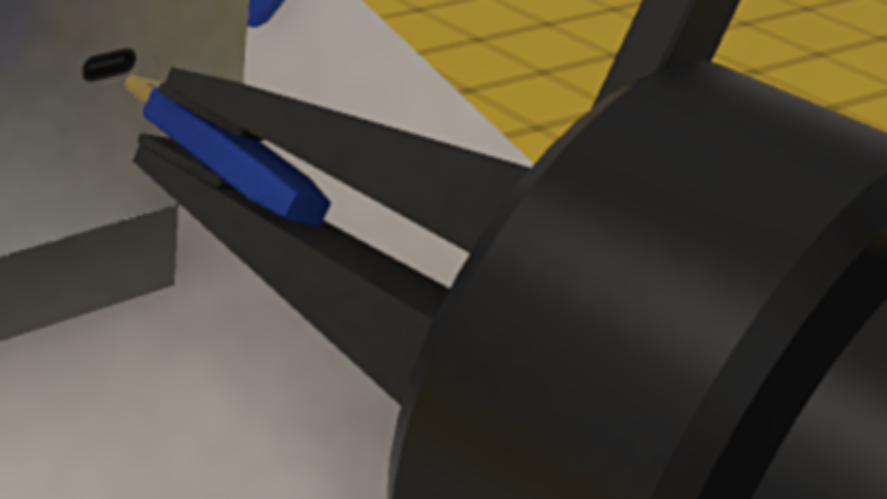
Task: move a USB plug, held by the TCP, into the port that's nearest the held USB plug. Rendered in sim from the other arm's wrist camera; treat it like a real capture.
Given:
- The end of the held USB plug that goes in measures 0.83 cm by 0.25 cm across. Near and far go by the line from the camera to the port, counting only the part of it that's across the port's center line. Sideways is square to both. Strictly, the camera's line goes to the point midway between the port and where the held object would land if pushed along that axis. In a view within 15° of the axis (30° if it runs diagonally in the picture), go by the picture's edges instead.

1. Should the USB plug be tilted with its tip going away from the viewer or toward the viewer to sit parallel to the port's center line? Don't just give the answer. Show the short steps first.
If it were straight, the USB plug would be seen about 42° from end-on
It's seen about 45° from end-on
Its tail end leans 45 - 42 = 3° away from the viewer, so its tip points toward the viewer
Answer: Away
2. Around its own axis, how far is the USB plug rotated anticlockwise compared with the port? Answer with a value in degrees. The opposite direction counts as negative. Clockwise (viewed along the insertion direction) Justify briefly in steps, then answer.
Across its tip, its midline runs from [140, 92] to [147, 78]
Matched to the port, that would run from [143, 92] to [144, 78]
So it's rolled about 25° clockwise
Answer: -25
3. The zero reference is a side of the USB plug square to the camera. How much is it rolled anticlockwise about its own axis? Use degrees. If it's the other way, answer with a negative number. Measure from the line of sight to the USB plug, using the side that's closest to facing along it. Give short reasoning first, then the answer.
Across its tip, its midline runs from [140, 92] to [147, 78]
Square to the camera, that would run from [139, 92] to [149, 78]
So it's rolled about 17° anticlockwise
Answer: +17
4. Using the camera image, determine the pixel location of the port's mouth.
[109, 64]
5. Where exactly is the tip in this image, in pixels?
[144, 85]
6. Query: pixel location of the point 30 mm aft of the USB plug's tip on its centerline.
[264, 176]
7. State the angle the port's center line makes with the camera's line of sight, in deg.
41°
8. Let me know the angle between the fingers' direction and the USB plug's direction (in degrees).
11°
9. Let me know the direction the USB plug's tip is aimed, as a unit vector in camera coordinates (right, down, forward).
[-0.53, -0.46, 0.72]
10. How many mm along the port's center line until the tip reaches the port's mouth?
9.3 mm
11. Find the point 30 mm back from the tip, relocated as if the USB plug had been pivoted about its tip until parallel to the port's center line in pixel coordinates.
[267, 160]
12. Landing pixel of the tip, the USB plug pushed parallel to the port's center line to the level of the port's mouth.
[110, 64]
